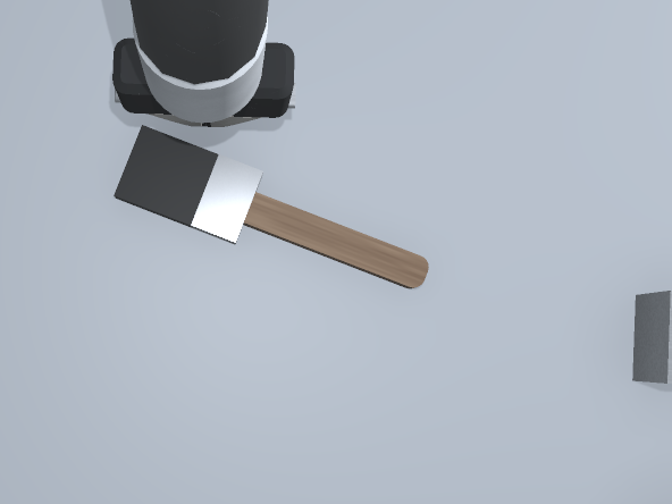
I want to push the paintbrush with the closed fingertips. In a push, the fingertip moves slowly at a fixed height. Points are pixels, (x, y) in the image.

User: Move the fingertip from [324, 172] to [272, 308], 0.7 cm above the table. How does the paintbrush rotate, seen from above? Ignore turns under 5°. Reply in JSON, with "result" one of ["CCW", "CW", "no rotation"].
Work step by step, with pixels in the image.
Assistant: In the image, it goes mostly down.
The center of mass is at [249, 208].
The push's line passes right of the center of mass.
Pushing down, right of the center of mass, turns it clockwise.
Answer: {"result": "CW"}
